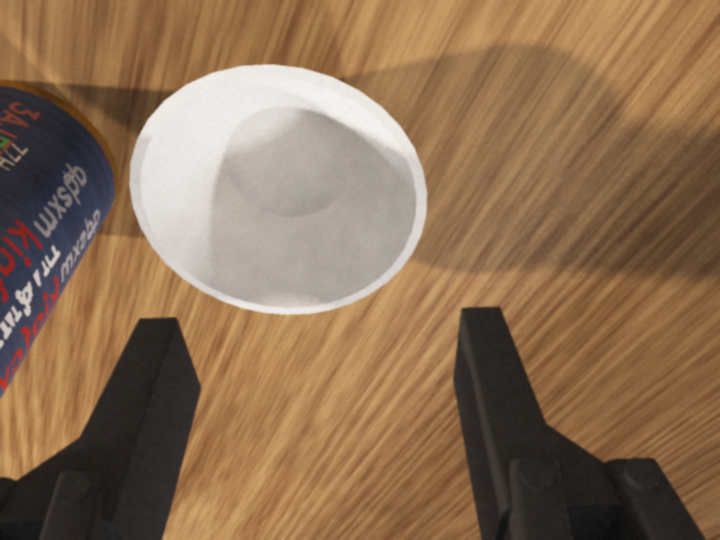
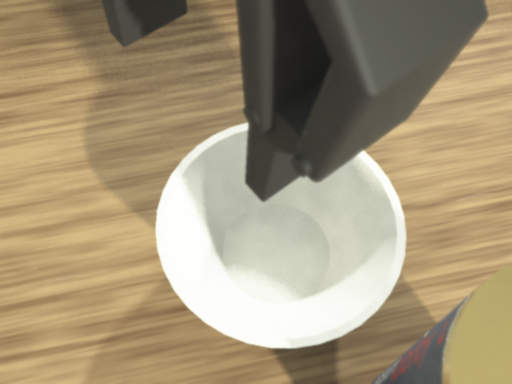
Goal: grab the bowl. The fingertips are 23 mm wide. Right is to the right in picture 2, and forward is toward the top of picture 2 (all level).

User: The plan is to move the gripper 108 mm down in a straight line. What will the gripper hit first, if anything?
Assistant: The bowl
